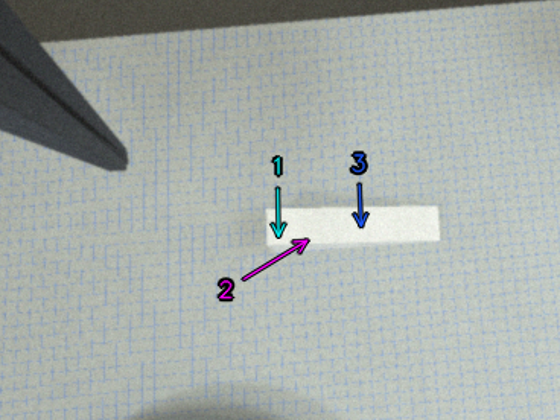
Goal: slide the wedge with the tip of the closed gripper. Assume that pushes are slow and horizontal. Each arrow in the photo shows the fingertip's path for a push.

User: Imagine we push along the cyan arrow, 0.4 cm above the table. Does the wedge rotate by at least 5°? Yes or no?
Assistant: Yes
